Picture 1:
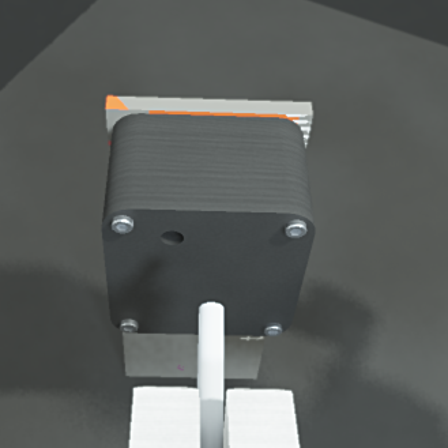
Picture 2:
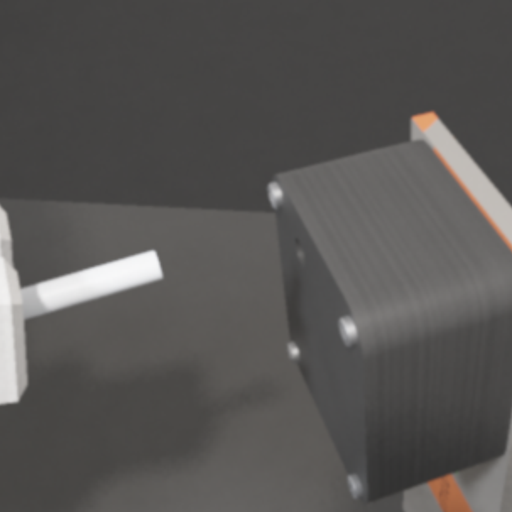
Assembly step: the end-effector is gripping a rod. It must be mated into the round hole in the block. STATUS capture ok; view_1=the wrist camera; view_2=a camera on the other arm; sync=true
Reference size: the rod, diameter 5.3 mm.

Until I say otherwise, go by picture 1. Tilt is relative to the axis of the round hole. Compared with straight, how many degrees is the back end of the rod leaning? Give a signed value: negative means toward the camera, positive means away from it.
+3°
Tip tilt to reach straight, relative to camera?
3° away from the camera.
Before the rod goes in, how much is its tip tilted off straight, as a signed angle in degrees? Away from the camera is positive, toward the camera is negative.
-3°
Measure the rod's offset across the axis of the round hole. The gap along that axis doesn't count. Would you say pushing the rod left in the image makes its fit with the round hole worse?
No
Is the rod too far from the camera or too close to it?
Too close to the camera, by 14 mm.
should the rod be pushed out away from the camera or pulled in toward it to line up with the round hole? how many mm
pushed out away from the camera, 14 mm
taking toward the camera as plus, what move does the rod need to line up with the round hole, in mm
-14 mm
